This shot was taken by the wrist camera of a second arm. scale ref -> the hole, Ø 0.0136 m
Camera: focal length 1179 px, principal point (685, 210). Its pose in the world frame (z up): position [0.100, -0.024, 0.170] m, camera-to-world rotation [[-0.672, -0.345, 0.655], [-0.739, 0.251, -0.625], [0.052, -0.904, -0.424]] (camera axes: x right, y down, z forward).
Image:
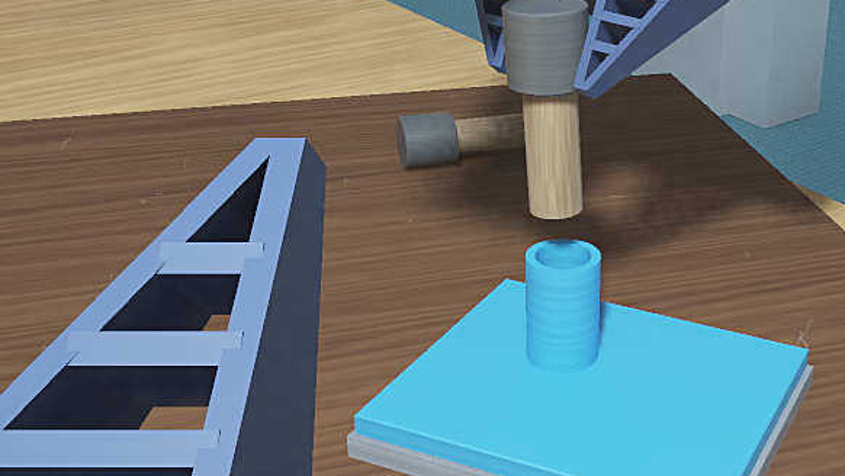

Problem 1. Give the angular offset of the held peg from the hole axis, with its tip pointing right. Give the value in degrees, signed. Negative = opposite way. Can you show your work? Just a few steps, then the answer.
Tip at (556, 208)
30 mm back along its center line: (549, 86)
If it were straight, that would be at (557, 87)
The difference has a component of 7.7 px left
At about 4.47 px/mm, that's 7.7 / 4.47 = 1.7 mm
Its rear end leans asin(1.7 / 30) = 3° that way, so its tip points right
Answer: +3
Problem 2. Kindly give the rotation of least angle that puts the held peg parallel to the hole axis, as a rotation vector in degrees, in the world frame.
[1, -4, 0]
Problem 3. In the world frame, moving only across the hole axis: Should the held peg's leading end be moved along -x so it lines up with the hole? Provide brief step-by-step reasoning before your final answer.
Move right ≈ 1.7 mm, along [-0.60, -0.80, 0.00]
Move farther from the camera ≈ -0.8 mm, along [0.80, -0.60, 0.00]
x: 1.7 × -0.6 + -0.8 × 0.8 = -1.7 mm
Answer: yes
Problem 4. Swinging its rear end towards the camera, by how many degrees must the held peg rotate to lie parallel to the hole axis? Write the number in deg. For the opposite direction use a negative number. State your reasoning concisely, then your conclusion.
Tip at (556, 208)
30 mm back along its center line: (549, 86)
If it were straight, that would be at (557, 87)
The difference has a component of 1.7 px farther from the camera
At about 1.48 px/mm, that's 1.7 / 1.48 = 1.1 mm
Its rear end leans asin(1.1 / 30) = 2° that way, so its tip points closer to the camera
Answer: +2
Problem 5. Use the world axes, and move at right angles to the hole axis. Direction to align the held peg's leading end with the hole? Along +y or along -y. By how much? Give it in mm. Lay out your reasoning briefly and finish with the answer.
Move right ≈ 1.7 mm, along [-0.60, -0.80, 0.00]
Move farther from the camera ≈ -0.8 mm, along [0.80, -0.60, 0.00]
y: 1.7 × -0.8 + -0.8 × -0.6 = -0.9 mm
Answer: -y, 0.9 mm
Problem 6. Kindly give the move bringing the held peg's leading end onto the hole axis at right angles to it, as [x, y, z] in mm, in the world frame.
[-1.7, -0.9, 0.0]
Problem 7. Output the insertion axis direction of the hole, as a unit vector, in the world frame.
[0.00, 0.00, -1.00]
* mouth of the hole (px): (563, 255)
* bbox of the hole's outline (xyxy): [534, 242, 591, 268]
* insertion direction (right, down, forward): [-0.05, 0.90, 0.42]
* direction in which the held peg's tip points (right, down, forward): [0.01, 0.92, 0.40]
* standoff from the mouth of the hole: 12.1 mm
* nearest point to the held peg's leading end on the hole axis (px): (563, 209)
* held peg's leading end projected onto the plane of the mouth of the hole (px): (556, 254)
